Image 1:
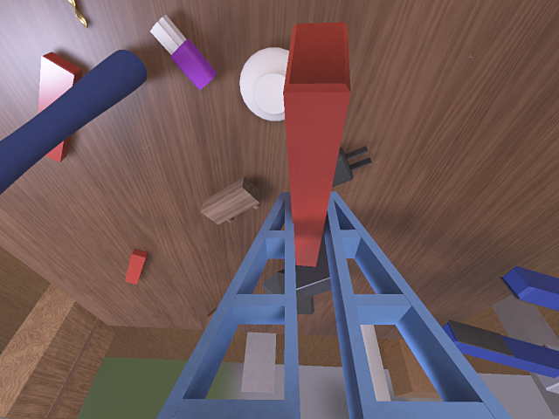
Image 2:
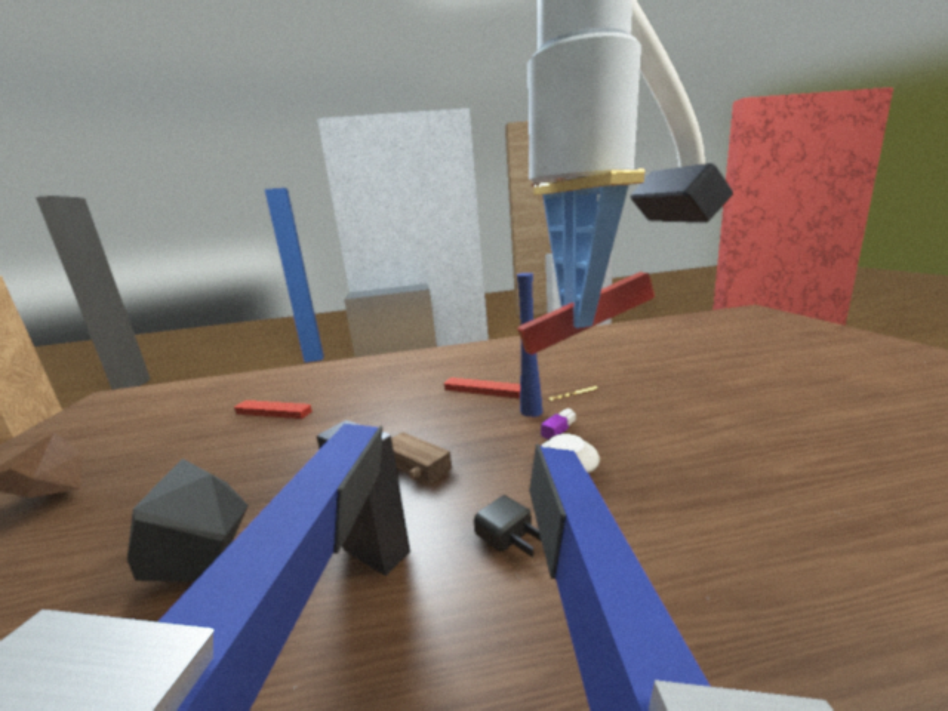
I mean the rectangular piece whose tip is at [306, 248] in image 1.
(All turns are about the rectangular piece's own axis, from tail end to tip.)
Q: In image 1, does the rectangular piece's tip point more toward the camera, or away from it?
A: away
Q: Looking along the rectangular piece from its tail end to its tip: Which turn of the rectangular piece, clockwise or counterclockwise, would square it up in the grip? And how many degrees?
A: counterclockwise, 6 degrees
